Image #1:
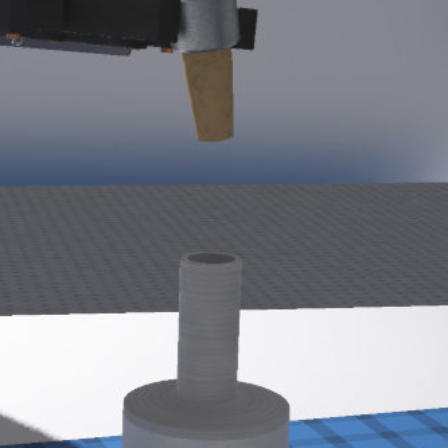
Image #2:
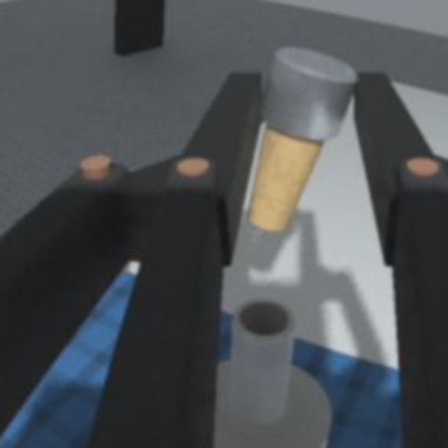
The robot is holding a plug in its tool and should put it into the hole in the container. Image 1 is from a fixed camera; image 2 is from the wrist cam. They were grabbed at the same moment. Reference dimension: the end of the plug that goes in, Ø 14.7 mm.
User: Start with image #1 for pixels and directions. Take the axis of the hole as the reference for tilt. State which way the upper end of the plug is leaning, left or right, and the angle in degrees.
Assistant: Left, 8 degrees

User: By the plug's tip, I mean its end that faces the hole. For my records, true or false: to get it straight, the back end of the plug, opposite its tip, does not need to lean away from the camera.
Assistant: False

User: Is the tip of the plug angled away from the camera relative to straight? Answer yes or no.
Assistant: yes
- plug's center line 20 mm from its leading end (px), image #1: [208, 72]

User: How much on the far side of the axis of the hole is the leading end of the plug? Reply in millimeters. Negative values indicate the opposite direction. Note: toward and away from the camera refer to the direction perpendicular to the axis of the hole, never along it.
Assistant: 1.7

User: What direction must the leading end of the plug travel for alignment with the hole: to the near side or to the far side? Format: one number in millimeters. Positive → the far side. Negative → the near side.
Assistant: -1.7
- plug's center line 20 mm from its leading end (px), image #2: [288, 152]
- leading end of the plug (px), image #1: [215, 136]
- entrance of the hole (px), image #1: [211, 258]
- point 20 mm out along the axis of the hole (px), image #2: [268, 268]
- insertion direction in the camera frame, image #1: [-0.02, 0.96, 0.26]
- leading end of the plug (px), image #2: [267, 218]
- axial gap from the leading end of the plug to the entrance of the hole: 37.7 mm
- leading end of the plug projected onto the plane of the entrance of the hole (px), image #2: [260, 320]
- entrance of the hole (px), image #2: [264, 318]
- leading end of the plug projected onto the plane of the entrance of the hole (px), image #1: [211, 257]

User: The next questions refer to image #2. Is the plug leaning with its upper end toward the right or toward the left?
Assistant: Its upper end is leaning toward the right.
